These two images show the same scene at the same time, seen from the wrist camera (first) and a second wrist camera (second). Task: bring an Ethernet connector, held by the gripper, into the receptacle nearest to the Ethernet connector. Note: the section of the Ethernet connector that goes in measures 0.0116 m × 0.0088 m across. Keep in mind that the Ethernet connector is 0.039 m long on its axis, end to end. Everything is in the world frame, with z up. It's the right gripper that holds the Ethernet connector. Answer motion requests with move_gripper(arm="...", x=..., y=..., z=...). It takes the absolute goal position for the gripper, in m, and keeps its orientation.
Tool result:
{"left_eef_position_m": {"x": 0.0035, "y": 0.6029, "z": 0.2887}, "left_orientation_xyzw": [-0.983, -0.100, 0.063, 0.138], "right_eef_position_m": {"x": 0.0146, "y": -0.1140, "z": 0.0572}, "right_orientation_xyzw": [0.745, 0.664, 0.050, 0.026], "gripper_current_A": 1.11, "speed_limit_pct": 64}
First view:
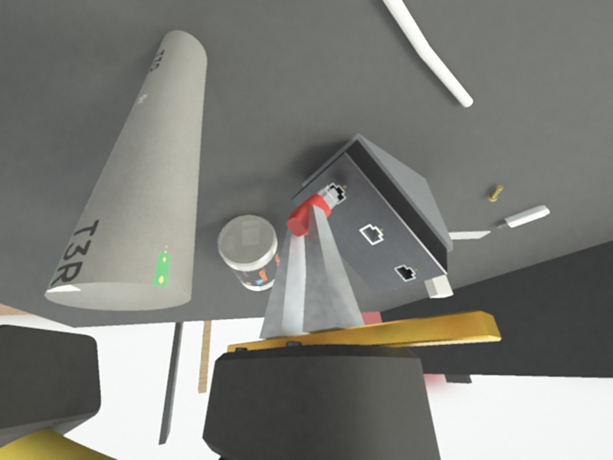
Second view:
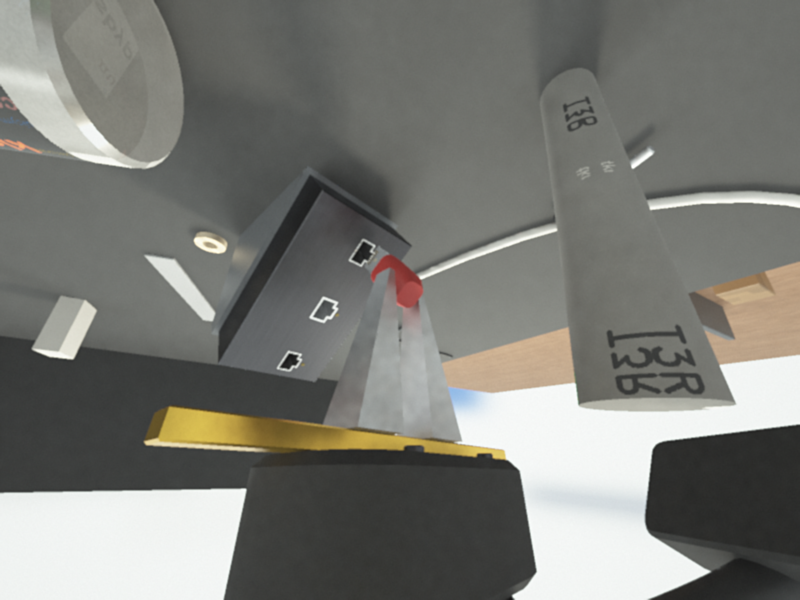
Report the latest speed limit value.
64%
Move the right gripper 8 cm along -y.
move_gripper(arm="right", x=0.0146, y=-0.1940, z=0.0572)
